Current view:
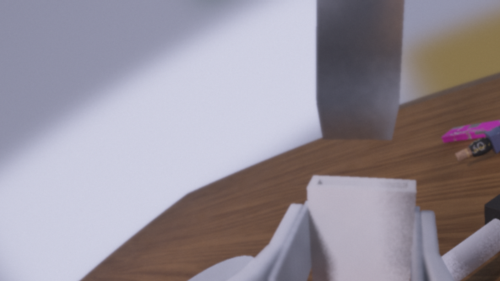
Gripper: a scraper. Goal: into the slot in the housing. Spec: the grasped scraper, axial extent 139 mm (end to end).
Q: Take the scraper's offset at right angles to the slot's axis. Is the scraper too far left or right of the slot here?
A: left
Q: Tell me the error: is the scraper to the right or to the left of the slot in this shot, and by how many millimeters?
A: To the left, 1.3 millimeters
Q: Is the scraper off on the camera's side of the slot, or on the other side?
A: the other side
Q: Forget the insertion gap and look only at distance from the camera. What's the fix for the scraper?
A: Move it toward the camera.
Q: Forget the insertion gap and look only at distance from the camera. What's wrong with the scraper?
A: Too far from the camera.
